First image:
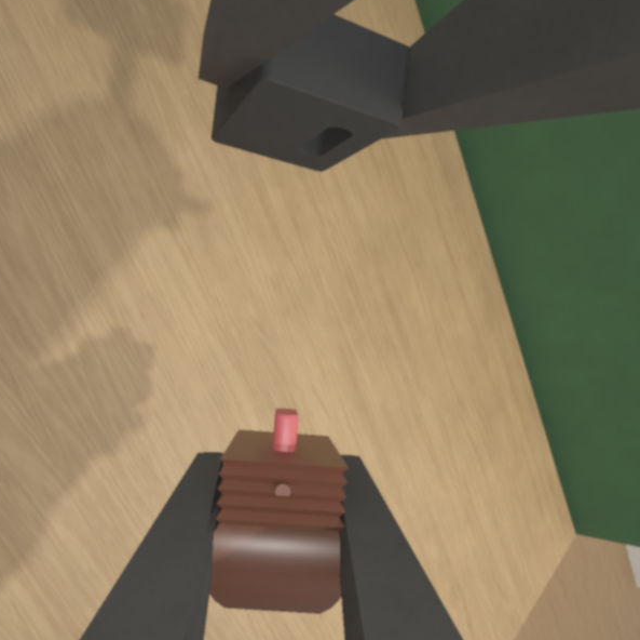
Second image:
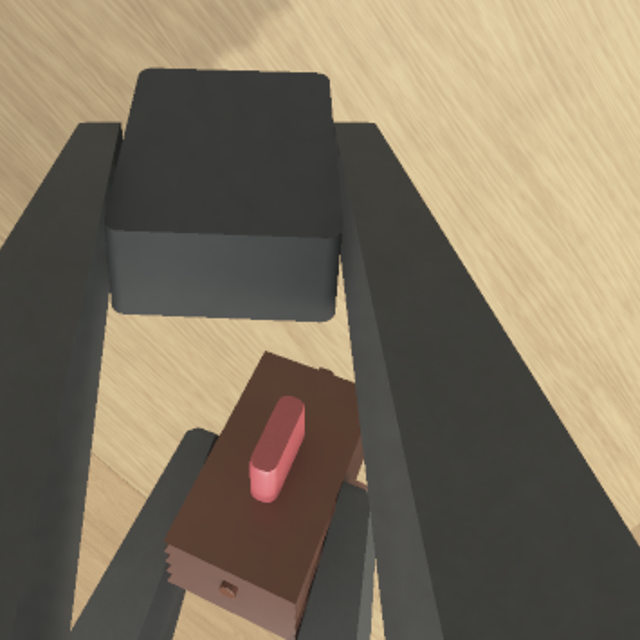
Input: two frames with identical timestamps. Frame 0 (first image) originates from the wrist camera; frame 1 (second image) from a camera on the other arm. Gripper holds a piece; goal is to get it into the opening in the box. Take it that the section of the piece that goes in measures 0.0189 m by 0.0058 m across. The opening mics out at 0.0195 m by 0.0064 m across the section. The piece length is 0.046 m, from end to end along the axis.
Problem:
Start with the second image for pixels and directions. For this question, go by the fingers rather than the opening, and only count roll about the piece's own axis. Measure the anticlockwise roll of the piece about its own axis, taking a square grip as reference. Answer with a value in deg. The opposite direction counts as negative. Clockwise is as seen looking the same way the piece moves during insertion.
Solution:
0.0
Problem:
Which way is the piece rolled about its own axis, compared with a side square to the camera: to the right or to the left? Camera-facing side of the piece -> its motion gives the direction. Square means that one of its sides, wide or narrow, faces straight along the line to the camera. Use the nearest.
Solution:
left
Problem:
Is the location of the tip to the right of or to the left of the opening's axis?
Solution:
right
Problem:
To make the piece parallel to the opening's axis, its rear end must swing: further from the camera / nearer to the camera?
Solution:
further
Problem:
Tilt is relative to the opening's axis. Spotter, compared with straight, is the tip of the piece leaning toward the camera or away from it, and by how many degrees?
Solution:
Away from the camera, 2.0°
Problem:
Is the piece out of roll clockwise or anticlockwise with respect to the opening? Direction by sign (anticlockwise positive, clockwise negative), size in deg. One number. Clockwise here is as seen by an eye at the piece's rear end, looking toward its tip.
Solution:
+22.8
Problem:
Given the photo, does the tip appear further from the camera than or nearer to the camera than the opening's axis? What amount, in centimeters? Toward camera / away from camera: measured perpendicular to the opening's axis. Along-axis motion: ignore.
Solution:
further, 0.90 cm
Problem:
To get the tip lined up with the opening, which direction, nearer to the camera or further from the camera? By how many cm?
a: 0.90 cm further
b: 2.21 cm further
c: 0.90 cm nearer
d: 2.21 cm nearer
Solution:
c
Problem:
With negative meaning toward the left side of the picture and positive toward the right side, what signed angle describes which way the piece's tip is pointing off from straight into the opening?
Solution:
-2.3°
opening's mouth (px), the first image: [324, 142]
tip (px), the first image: [286, 411]
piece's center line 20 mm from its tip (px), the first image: [280, 489]
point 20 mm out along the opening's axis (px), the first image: [313, 228]
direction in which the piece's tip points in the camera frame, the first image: [0.07, -1.00, -0.02]
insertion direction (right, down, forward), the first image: [0.12, -0.99, -0.04]
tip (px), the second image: [277, 432]
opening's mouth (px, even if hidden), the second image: [271, 223]
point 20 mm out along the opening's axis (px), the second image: [268, 312]
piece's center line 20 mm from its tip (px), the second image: [278, 495]
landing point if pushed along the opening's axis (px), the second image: [288, 186]
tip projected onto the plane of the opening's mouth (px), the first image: [318, 156]
